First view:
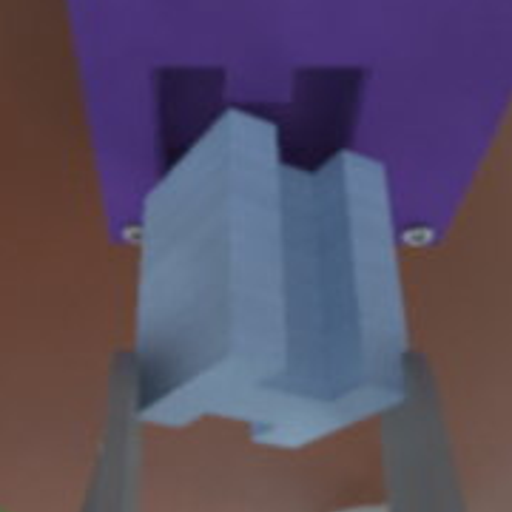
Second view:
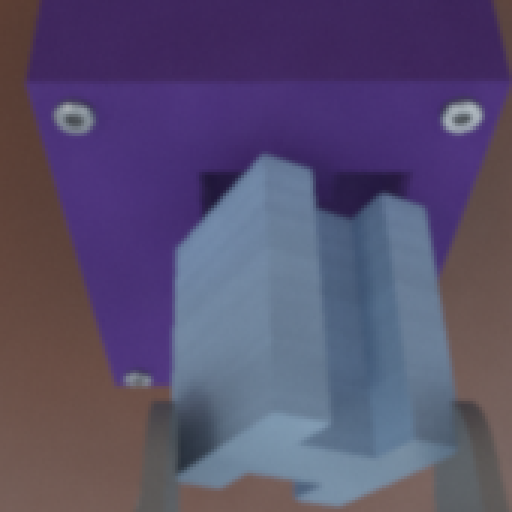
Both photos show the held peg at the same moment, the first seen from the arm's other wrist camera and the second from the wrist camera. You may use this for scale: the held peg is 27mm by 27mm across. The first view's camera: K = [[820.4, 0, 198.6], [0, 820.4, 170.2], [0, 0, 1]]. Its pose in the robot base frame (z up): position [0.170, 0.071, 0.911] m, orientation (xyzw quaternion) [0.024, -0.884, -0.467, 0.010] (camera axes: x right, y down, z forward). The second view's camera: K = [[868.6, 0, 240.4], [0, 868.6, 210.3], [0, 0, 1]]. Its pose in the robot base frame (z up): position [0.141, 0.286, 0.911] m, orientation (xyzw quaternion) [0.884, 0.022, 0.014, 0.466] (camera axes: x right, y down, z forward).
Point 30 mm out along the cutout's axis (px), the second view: (309, 409)
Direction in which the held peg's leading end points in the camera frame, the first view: [0.01, -0.83, 0.56]

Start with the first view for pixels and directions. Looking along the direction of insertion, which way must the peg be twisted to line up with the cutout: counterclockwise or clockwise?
counterclockwise

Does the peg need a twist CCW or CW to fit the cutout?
It needs a 29° twist CCW.
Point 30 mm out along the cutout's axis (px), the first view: (262, 315)
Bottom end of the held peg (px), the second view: (296, 229)
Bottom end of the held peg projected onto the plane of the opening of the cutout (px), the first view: (258, 159)
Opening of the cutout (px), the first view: (254, 134)
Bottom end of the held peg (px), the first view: (259, 182)
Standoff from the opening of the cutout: 4 mm
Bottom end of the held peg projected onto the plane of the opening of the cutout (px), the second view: (295, 205)
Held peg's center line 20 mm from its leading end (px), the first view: (263, 298)
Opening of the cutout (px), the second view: (299, 229)

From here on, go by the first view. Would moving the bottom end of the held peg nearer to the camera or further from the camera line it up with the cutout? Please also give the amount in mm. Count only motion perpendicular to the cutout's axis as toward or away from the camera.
7 mm nearer

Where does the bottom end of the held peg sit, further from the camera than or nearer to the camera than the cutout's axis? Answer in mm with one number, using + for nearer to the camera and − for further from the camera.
-7

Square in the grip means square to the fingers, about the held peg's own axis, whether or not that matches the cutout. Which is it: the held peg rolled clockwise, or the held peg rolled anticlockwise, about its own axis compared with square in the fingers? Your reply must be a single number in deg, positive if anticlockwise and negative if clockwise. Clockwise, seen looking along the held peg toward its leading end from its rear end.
-29
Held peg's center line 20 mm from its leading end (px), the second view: (303, 351)

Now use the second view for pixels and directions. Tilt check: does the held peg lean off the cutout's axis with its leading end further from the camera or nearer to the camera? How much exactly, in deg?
0°
